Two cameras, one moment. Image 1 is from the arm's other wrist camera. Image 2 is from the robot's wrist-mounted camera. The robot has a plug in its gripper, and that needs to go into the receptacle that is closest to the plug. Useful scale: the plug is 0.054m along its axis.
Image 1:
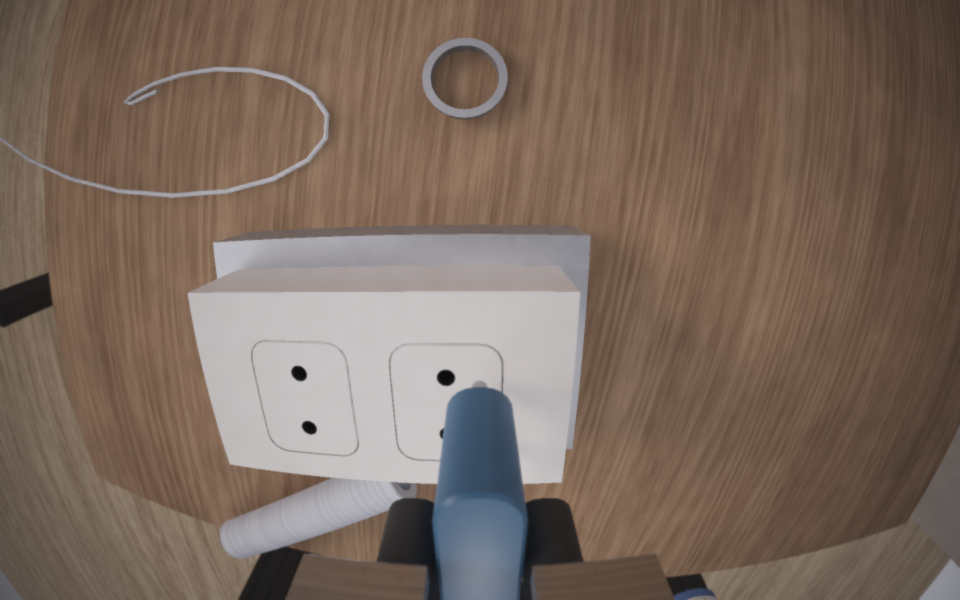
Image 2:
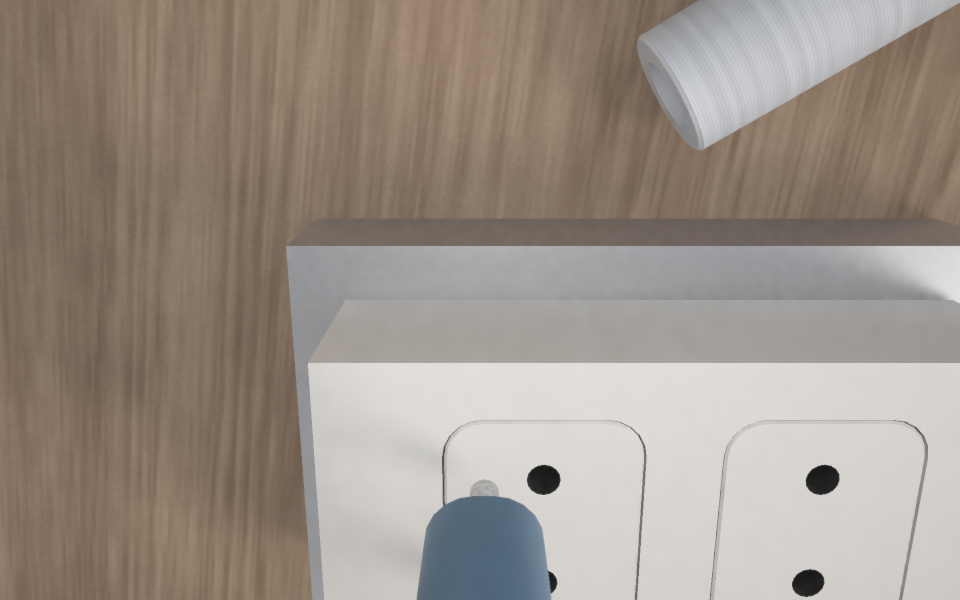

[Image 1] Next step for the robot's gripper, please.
Move the plug 9.3 mm to the left. Then slide it straight in.
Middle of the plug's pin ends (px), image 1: (479, 416)
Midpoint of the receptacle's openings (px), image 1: (447, 407)
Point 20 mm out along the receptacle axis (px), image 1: (441, 447)
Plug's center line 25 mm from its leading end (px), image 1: (479, 473)
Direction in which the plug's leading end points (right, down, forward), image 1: [0.00, -0.29, 0.96]
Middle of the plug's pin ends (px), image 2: (484, 545)
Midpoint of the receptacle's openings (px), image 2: (542, 532)
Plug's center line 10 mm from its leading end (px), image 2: (484, 586)
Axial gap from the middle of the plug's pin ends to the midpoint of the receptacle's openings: 4.2 mm
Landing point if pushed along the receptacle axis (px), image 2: (484, 529)
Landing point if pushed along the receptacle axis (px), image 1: (479, 408)
